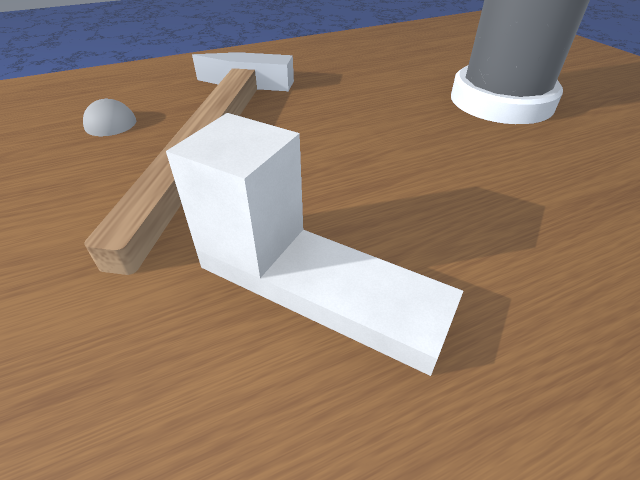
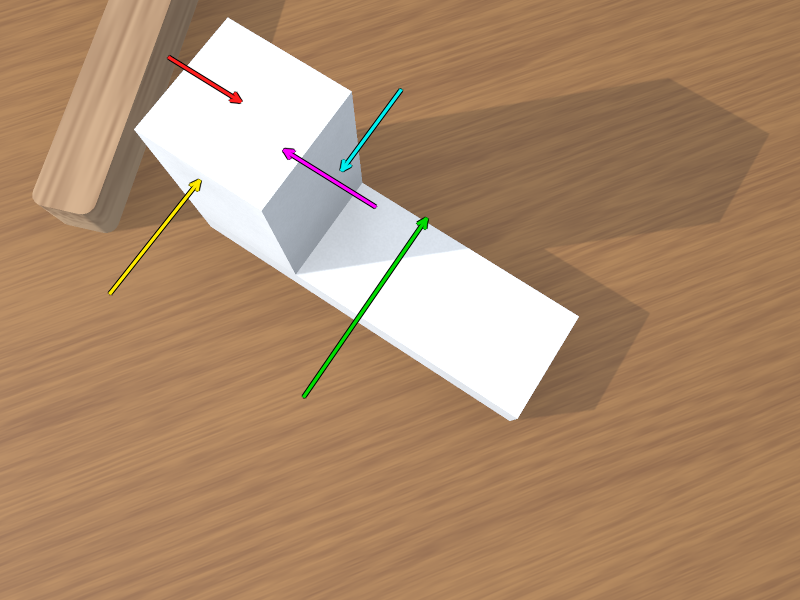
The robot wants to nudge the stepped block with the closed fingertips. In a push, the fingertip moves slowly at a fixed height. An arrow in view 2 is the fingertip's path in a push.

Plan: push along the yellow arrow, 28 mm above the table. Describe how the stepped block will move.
It slides, and turns clockwise by about 15° (seen from above).
